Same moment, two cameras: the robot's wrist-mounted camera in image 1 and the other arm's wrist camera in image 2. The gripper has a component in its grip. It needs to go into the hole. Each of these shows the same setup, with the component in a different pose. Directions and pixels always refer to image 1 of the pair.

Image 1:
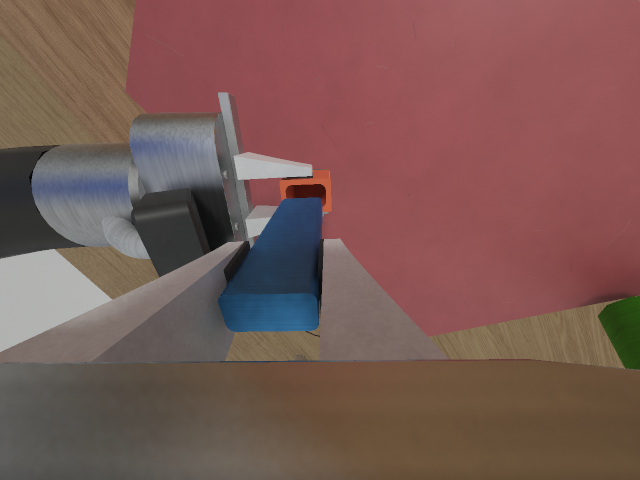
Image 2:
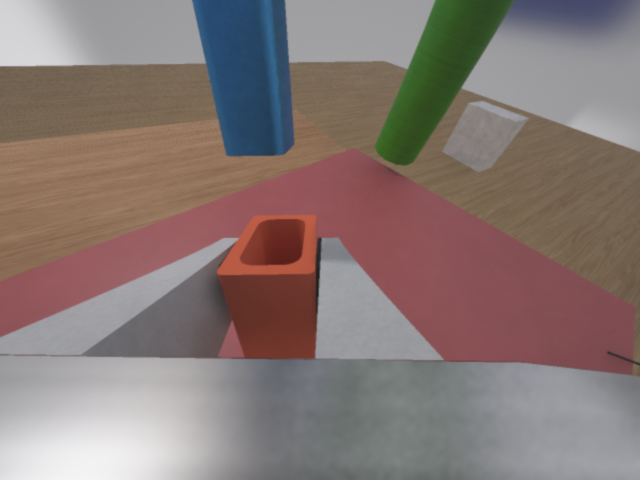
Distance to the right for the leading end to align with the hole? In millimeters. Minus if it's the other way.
0.1

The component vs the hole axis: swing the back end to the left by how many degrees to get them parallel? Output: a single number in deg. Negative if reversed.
0

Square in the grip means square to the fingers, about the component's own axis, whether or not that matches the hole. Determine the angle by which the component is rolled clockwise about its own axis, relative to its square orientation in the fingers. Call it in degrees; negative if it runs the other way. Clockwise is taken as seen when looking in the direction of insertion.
0

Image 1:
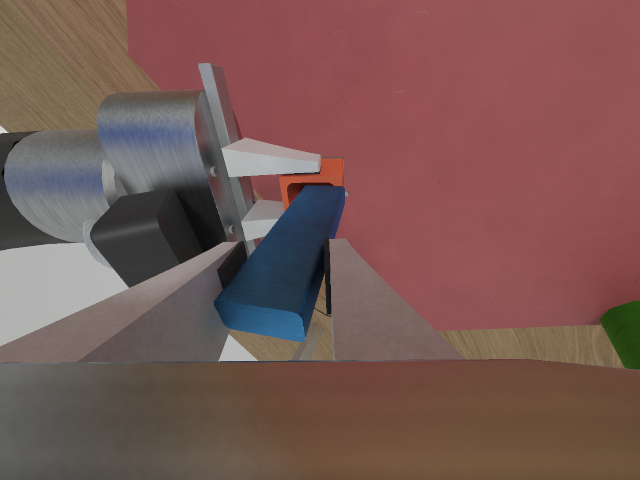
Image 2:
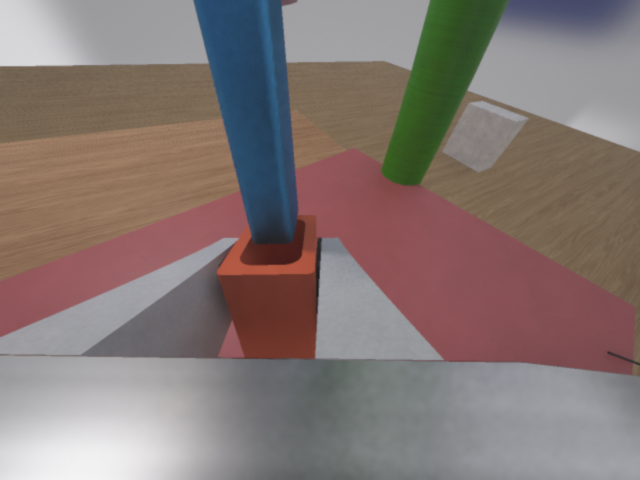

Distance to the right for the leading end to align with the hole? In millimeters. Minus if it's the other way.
-6.8

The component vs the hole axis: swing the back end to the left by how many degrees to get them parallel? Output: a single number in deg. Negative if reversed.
-5

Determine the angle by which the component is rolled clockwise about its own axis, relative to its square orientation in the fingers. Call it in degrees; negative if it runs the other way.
0
